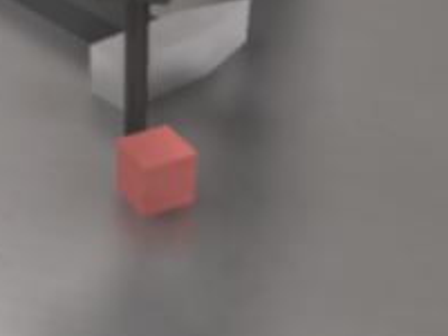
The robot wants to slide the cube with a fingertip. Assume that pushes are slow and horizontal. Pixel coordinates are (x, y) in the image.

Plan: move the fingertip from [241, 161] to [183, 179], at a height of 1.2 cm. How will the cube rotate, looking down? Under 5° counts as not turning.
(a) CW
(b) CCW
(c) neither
a
